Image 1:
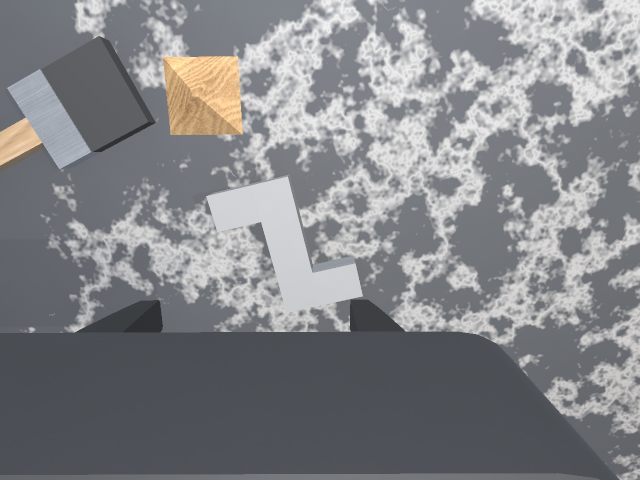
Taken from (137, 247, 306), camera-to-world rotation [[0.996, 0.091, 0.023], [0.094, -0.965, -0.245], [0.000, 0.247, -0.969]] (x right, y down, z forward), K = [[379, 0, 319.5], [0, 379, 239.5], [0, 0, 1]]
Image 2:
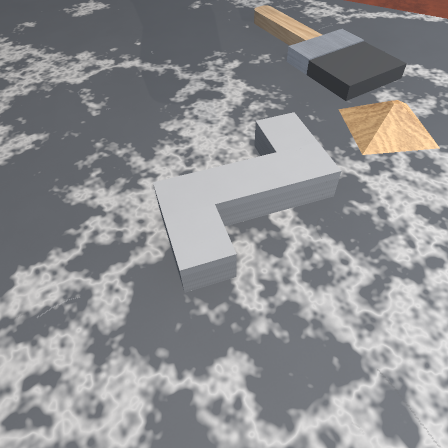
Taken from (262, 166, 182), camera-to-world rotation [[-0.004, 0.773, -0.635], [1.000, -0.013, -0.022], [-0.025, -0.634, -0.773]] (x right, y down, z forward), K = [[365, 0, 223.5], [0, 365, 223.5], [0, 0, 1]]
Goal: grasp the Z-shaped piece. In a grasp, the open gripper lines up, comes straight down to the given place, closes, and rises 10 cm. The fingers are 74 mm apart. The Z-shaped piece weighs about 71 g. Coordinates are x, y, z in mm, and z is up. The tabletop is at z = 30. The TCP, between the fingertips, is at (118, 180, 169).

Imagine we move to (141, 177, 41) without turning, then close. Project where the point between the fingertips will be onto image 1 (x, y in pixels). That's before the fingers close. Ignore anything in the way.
(315, 243)

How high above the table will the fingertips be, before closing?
11 mm

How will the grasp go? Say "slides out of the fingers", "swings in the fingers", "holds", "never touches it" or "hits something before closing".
holds
